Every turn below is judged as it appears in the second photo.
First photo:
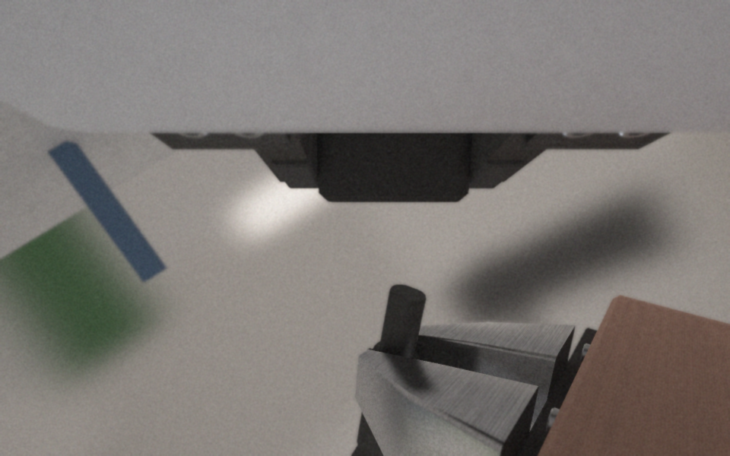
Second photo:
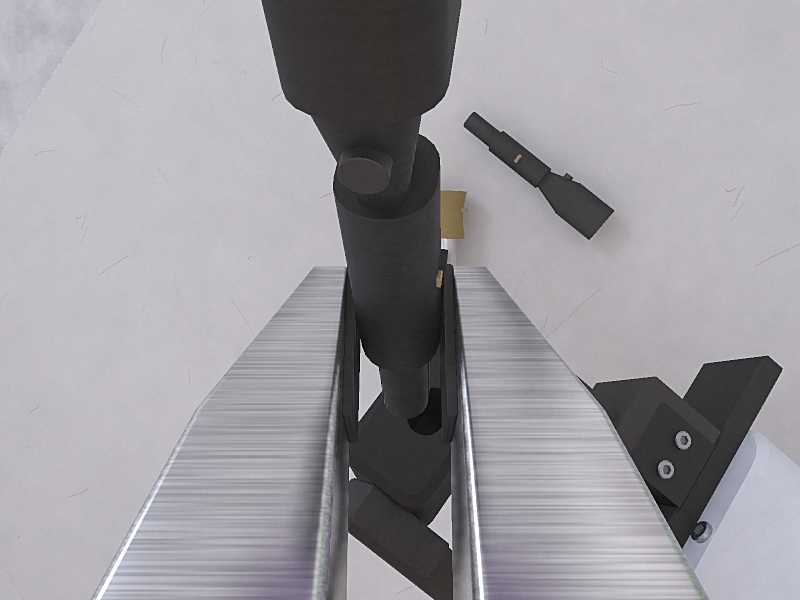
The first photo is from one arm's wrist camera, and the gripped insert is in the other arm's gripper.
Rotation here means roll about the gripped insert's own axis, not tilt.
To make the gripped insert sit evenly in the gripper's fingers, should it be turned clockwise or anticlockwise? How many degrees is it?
Anticlockwise, 8°
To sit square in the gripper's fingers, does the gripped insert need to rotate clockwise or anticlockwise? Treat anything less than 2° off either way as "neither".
Anticlockwise
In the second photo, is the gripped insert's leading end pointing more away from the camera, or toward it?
Away
